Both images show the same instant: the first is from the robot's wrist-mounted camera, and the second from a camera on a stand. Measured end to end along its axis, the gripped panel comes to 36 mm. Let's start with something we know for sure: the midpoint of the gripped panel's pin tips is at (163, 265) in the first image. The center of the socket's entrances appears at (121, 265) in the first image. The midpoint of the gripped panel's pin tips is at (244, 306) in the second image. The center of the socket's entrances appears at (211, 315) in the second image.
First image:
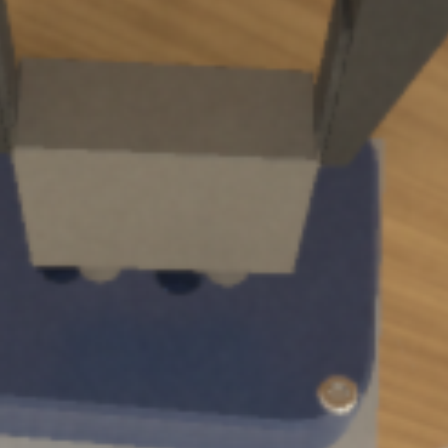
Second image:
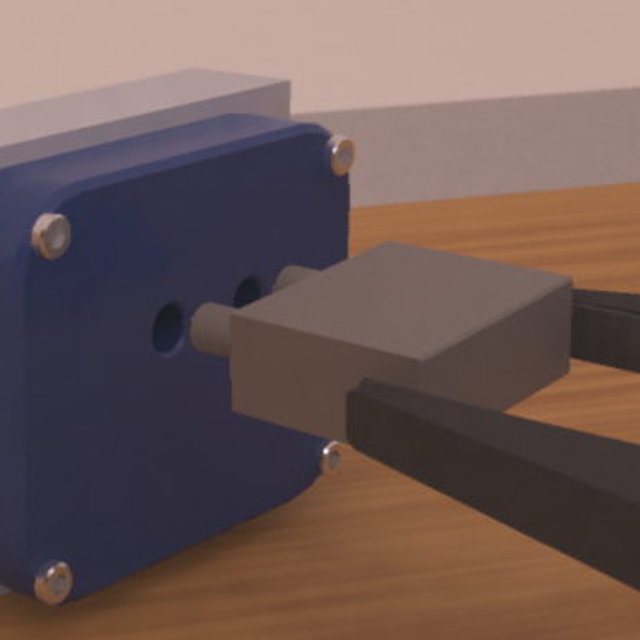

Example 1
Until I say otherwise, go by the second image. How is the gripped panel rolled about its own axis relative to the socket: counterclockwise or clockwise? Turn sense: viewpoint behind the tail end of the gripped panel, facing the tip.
Counterclockwise
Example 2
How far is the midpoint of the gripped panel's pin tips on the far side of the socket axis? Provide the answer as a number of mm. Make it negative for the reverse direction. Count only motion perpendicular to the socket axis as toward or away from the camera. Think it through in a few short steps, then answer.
The second image: tip at (244, 306), socket at (211, 315)
The first image: tip at (163, 265), socket at (121, 265)
Let g be the gap along the axis, d the offset away from the second image's camera, and s the offset downward in the second image
s ≈ -2.2 mm
In the second image it looks 3.8 mm out along the axis: 0.81 g + 0.58 d = 3.8
In the first image it looks 5.9 mm across the axis (right is positive): -0.87 d + 0.49 s = 5.9
Solving: g = 10.4 mm, d = -8.0 mm
=> -8.0
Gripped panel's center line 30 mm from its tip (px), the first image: (167, 141)
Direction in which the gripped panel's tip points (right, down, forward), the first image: [-0.10, 0.39, 0.92]
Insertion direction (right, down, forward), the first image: [-0.09, 0.39, 0.92]
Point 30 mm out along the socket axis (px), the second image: (403, 362)
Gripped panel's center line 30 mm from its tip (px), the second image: (450, 355)
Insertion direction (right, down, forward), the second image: [-0.66, -0.17, 0.73]
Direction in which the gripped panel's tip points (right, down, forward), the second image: [-0.66, -0.17, 0.73]
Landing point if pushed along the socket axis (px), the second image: (180, 291)
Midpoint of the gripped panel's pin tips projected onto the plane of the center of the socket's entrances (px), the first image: (162, 299)
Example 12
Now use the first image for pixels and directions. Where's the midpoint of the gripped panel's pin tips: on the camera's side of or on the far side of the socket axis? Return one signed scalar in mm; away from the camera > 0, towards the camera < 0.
-5.6
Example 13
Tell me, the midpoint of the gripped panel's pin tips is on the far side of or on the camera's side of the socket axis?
Camera's side
